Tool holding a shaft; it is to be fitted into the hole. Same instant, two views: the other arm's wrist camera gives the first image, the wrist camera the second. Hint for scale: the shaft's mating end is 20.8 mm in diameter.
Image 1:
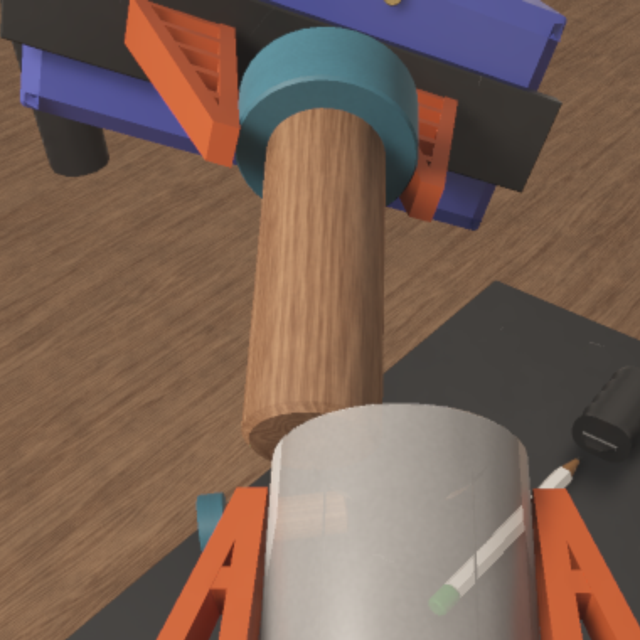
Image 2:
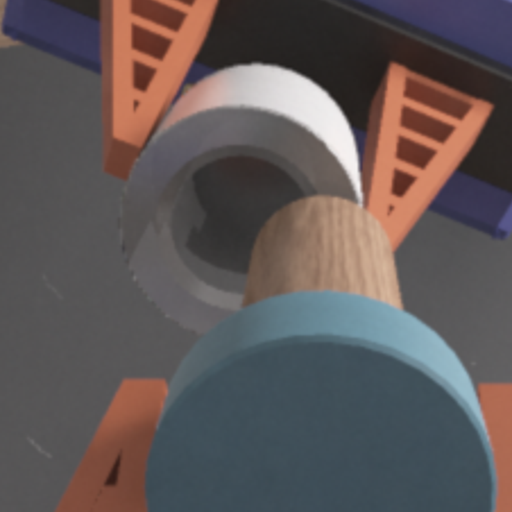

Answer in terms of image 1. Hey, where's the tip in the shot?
[311, 443]
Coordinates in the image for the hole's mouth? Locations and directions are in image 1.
[398, 465]
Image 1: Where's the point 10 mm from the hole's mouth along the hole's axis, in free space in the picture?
[398, 405]
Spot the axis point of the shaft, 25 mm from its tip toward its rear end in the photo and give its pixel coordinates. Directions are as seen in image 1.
[318, 303]
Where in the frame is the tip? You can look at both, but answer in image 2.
[321, 263]
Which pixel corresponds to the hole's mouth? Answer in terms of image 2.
[240, 230]
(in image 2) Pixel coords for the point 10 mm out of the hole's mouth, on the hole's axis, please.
[235, 251]
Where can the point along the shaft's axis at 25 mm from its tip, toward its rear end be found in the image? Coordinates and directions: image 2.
[321, 326]
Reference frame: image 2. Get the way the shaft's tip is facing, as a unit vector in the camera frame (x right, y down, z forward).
[0.07, -0.44, 0.89]
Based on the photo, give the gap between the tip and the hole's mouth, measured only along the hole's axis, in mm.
3.1
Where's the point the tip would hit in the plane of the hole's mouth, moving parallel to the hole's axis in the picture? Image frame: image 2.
[322, 256]
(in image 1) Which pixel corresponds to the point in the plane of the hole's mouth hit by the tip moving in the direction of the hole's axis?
[310, 462]
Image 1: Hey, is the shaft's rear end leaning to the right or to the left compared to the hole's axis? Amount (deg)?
0.0 degrees
